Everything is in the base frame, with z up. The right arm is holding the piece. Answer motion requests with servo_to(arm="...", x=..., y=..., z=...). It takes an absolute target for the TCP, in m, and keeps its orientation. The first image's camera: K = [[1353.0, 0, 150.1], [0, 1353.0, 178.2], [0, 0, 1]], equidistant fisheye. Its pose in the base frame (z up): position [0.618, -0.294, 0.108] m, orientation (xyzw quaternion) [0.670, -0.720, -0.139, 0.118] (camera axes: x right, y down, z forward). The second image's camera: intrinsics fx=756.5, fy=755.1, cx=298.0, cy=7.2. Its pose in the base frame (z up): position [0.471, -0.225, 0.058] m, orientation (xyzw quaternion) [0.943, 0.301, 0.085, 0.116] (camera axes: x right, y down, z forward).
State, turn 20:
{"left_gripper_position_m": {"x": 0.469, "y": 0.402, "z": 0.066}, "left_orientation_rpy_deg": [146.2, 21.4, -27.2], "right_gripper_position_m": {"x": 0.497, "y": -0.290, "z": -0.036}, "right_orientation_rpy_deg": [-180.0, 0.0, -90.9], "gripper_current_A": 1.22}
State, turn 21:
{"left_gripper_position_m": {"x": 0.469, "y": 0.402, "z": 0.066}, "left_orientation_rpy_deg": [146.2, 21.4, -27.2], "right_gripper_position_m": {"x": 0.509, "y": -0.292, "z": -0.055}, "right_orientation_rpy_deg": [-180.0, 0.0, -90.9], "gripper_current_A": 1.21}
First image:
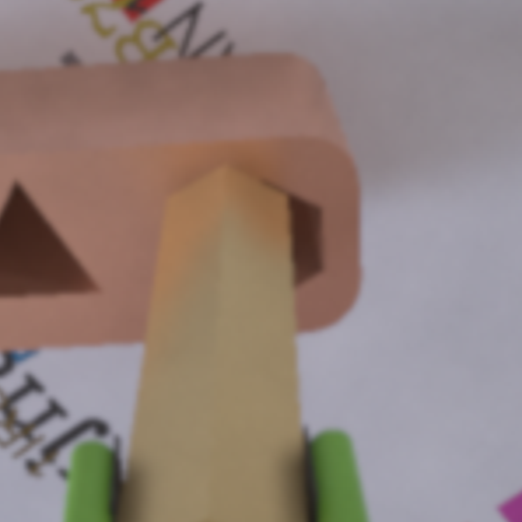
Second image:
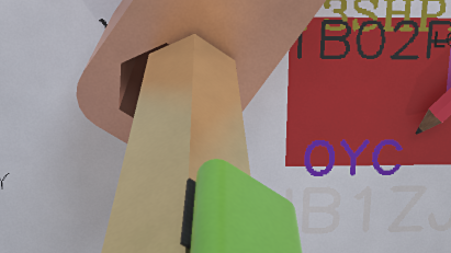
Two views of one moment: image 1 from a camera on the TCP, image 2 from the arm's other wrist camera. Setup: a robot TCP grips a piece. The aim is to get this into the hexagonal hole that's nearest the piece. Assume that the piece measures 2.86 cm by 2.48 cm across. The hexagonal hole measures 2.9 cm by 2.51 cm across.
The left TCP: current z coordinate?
0.066 m
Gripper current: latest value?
1.21 A
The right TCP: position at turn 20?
{"x": 0.497, "y": -0.290, "z": -0.036}
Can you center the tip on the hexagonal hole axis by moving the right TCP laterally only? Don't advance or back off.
servo_to(arm="right", x=0.504, y=-0.299, z=-0.055)
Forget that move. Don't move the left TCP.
servo_to(arm="left", x=0.469, y=0.402, z=0.066)
